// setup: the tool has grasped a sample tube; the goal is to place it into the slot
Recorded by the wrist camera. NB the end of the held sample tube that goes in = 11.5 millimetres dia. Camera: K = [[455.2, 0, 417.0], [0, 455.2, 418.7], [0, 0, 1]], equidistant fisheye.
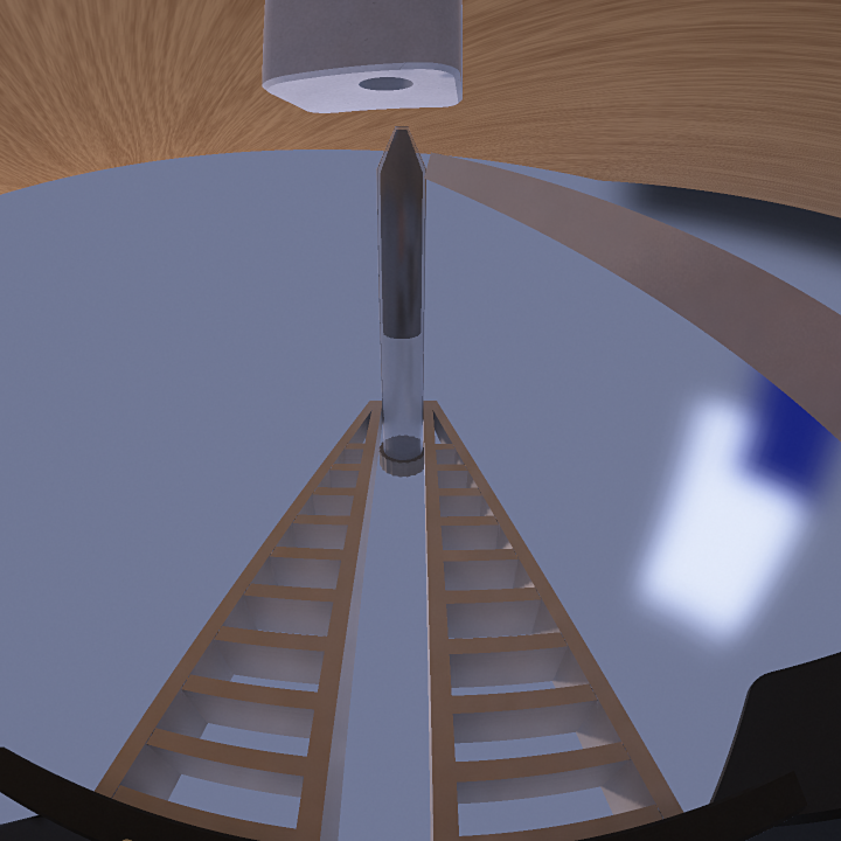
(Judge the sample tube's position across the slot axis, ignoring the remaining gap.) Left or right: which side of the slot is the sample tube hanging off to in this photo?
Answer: right
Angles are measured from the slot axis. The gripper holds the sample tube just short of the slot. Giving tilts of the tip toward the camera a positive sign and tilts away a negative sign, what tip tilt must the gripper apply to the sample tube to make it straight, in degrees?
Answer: -5.3°
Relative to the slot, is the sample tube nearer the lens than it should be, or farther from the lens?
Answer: Nearer
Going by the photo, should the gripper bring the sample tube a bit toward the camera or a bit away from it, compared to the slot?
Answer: A bit away from the camera, 2.0 mm.
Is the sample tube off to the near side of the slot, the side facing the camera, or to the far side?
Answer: near
